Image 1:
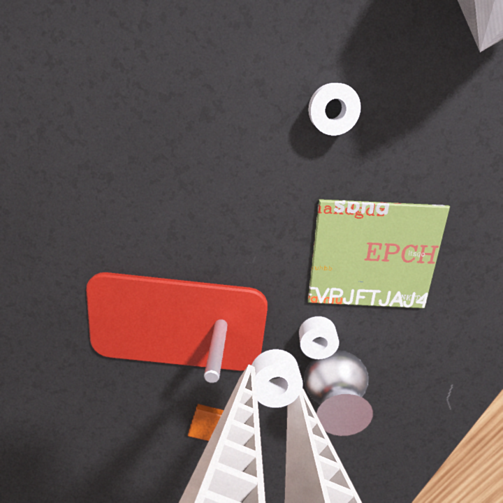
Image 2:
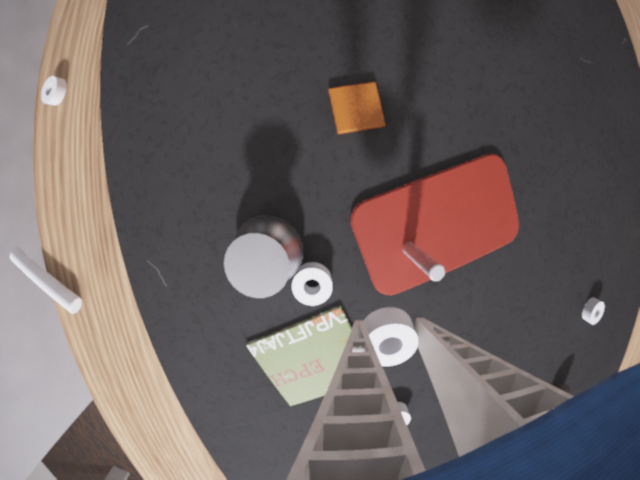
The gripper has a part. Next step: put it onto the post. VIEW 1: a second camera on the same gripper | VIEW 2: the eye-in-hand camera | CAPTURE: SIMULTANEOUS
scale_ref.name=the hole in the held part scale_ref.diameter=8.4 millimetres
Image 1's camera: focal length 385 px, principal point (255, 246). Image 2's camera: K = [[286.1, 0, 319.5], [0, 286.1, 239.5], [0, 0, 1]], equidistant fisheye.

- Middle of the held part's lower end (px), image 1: (274, 370)
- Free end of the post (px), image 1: (211, 377)
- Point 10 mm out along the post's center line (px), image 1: (208, 395)
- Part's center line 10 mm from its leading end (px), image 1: (277, 386)
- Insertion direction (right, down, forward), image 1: [0.02, -0.39, 0.92]
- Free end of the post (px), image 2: (437, 273)
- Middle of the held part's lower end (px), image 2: (386, 328)
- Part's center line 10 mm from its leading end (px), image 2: (390, 346)
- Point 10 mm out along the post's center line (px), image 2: (448, 282)
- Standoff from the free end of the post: 4 mm
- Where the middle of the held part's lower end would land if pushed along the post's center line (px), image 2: (383, 322)
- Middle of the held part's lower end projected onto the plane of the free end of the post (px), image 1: (274, 363)
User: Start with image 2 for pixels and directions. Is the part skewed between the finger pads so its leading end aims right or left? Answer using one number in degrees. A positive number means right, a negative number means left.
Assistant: 1.7
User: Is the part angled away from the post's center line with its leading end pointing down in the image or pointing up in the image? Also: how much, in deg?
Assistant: Up, 8.0°
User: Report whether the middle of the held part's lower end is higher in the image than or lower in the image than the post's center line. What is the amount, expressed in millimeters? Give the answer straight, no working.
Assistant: Lower, 19 mm
